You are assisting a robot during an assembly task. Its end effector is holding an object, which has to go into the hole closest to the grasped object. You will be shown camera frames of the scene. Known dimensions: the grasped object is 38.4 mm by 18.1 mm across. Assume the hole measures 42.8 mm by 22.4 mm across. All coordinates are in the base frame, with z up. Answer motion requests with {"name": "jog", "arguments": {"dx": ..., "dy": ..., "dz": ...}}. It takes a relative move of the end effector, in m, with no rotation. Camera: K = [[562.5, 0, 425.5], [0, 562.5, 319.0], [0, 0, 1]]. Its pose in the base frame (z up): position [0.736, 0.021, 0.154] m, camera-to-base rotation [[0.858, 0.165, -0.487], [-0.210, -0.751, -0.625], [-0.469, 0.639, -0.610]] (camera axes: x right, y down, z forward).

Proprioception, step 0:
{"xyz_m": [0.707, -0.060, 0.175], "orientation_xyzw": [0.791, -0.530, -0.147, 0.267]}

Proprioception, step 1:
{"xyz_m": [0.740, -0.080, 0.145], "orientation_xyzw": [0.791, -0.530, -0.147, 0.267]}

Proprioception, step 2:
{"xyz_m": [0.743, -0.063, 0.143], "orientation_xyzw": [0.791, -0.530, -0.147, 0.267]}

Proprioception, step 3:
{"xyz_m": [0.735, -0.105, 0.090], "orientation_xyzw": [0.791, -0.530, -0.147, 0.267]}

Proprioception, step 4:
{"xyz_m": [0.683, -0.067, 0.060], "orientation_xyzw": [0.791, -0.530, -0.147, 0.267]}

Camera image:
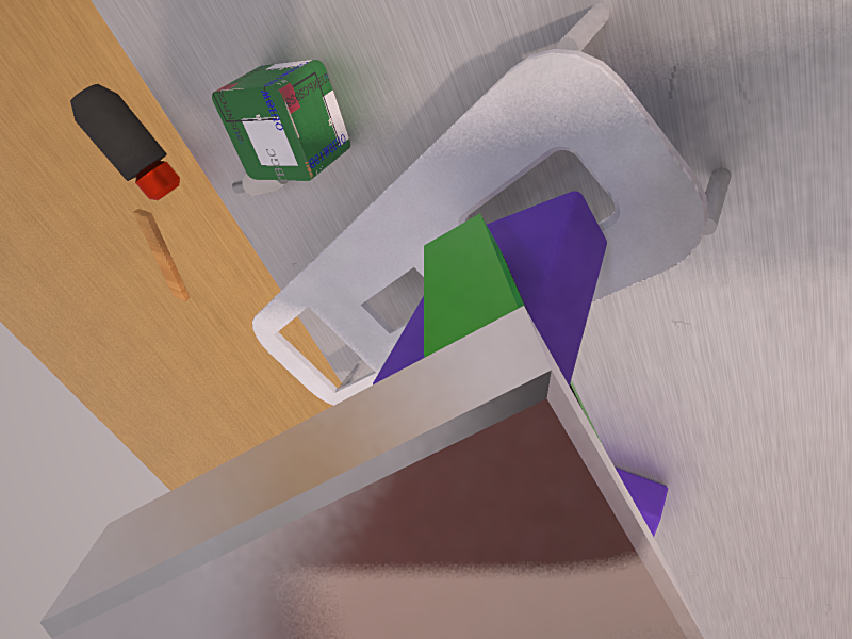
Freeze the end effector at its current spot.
{"name": "jog", "arguments": {"dx": 0.000, "dy": 0.000, "dz": 0.000}}
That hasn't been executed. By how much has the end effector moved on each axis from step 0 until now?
[-0.024, -0.007, -0.115]
